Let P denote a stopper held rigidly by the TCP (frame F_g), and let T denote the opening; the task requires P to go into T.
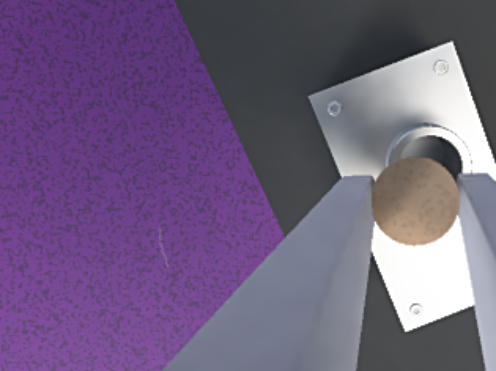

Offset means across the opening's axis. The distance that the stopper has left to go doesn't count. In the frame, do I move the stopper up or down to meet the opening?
up
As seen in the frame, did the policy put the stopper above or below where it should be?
Below
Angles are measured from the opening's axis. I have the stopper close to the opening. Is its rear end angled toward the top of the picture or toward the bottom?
Top
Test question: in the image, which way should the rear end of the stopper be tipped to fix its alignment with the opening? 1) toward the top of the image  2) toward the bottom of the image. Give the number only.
2
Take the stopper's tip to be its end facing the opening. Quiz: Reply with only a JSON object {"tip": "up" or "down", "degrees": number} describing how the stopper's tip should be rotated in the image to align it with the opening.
{"tip": "up", "degrees": 5}
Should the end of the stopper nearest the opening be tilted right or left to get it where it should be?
left
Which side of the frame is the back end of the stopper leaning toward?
Left
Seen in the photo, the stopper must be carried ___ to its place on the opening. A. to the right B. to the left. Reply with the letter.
A
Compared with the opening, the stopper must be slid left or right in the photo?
Right
